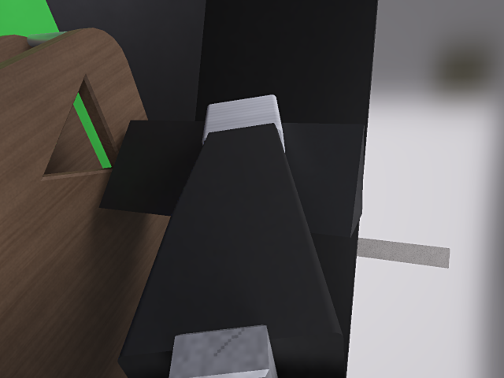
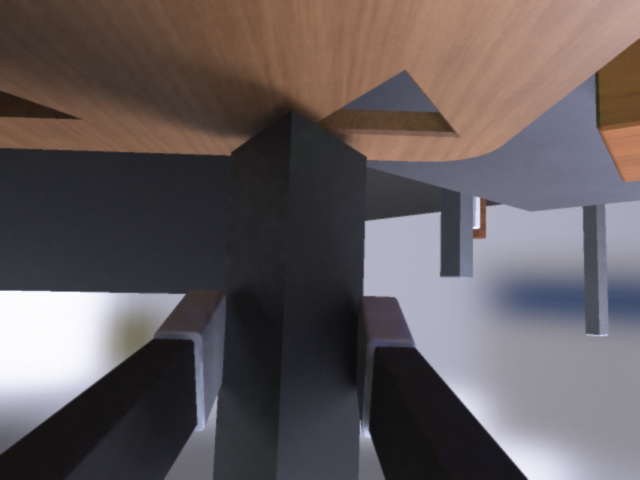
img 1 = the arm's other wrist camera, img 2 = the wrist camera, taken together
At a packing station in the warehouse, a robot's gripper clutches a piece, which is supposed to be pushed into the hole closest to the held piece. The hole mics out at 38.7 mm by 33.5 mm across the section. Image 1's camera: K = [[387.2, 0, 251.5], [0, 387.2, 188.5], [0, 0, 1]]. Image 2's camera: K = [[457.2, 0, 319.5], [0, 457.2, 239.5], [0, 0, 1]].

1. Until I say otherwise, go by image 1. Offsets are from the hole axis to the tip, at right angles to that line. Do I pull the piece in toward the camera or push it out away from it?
Pull it in toward the camera, 21.1 mm.
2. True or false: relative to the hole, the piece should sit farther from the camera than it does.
False
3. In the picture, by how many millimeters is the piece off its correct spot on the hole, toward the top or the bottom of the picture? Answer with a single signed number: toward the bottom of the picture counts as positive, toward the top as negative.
+11.5 mm
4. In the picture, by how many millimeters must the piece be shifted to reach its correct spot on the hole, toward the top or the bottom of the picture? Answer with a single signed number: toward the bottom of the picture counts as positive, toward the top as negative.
-11.5 mm
